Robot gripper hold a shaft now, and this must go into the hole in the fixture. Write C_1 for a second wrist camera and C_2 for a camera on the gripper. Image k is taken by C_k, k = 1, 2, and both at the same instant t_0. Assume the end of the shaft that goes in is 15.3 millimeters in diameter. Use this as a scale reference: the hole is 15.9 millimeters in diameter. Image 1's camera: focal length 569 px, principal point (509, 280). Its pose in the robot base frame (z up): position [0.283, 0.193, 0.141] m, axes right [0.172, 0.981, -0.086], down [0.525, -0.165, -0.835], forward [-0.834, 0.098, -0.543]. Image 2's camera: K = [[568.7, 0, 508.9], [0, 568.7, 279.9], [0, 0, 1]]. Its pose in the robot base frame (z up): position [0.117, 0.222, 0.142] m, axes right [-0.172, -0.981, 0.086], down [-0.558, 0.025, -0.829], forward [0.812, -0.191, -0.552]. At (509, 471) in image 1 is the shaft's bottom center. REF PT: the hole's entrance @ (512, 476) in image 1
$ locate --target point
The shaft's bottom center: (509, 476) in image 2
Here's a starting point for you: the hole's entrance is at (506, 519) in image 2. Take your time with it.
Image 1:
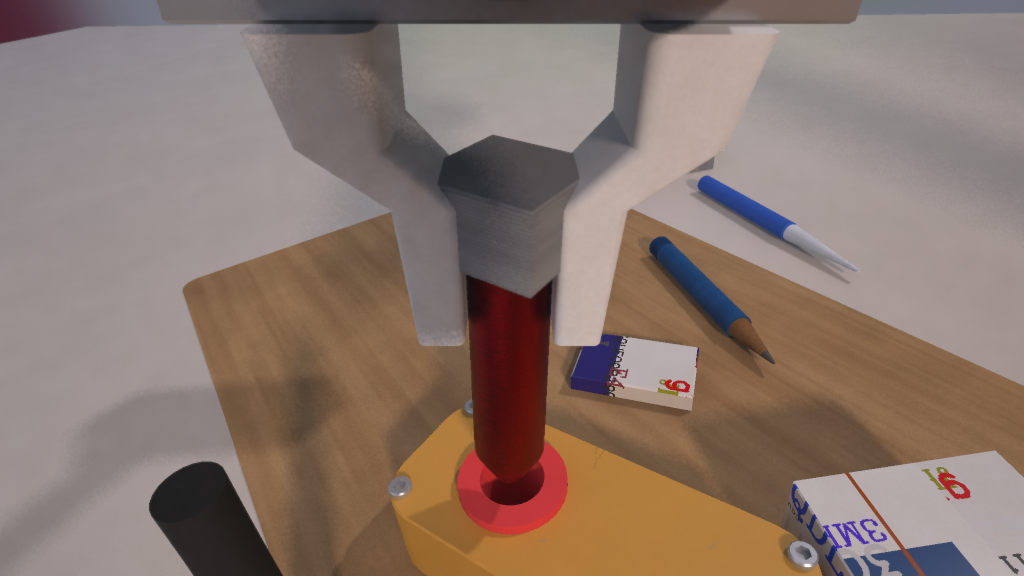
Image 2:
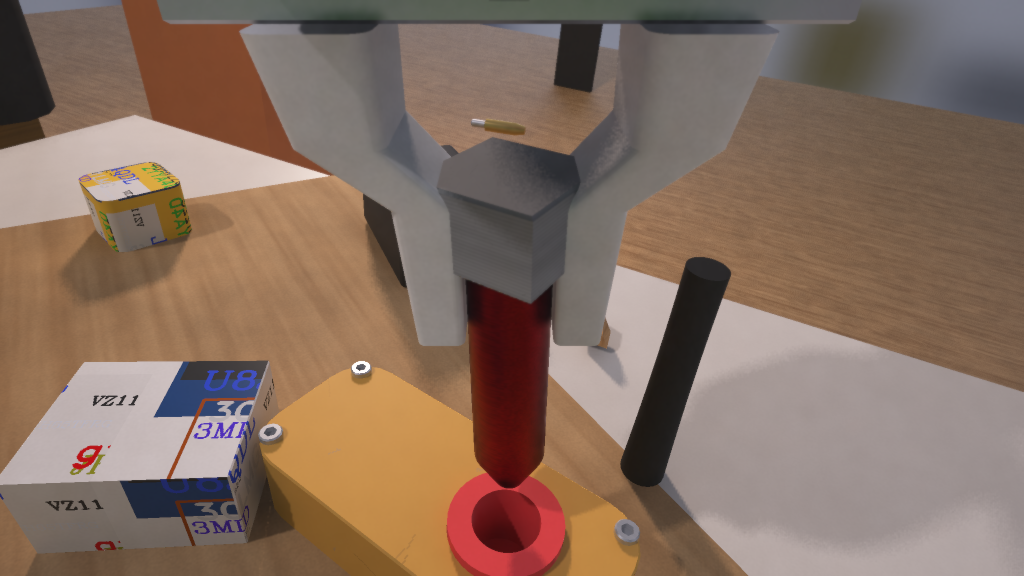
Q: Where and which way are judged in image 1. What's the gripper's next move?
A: Swing the shaft's rear end 5 degrees left, pivoting on its bottom. Shift the shaft 5 mm farther from the camera. Then push it straight in.
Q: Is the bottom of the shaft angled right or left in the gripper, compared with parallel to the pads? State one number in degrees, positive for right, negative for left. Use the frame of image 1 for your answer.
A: 0
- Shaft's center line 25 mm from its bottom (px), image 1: (509, 391)
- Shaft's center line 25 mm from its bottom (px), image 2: (509, 396)
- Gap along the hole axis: 9 mm
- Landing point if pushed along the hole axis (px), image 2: (506, 499)
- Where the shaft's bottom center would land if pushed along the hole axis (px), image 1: (512, 495)
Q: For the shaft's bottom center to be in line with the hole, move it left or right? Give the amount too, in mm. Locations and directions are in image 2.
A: 1 mm right
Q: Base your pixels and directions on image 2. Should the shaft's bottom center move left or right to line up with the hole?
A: Right
